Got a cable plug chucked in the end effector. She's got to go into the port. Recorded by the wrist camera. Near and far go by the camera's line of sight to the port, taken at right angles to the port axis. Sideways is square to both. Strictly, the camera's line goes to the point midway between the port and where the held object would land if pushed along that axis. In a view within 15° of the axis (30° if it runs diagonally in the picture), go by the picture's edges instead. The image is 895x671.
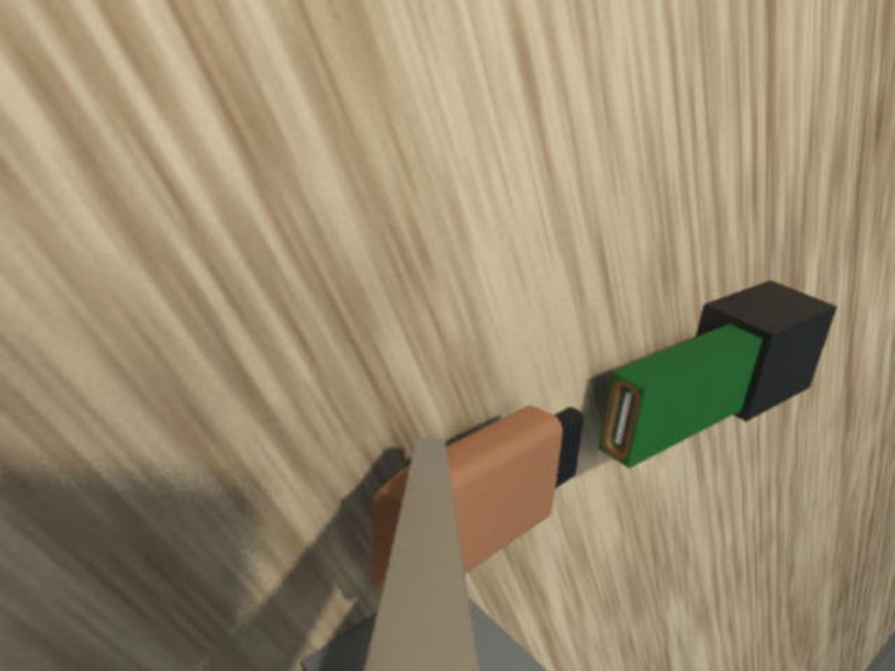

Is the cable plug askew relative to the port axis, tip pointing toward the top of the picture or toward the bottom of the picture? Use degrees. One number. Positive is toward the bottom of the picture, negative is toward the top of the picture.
-4
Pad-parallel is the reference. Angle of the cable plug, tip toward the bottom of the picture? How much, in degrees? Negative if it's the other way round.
2
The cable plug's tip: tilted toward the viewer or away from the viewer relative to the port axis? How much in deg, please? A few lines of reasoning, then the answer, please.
If it were straight, the cable plug would be seen about 47° from end-on
It's seen about 42° from end-on
Its back end leans 47 - 42 = 5° toward the viewer, so its tip points away from the viewer
Answer: Away, 5°
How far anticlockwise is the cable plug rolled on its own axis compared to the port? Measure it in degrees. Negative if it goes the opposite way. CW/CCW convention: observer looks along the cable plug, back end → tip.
4
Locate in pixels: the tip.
[571, 442]
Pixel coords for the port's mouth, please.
[620, 420]
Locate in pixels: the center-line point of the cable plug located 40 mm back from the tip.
[424, 529]
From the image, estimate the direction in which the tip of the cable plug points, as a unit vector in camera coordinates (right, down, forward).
[0.68, -0.25, 0.69]
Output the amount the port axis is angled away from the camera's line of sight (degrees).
44°
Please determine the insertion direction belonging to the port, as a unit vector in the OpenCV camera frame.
[0.76, -0.23, 0.60]
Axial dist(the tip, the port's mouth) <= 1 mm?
No
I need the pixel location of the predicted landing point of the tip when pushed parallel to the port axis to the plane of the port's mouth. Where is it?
[619, 419]
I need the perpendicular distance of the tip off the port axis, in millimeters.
0.2 mm
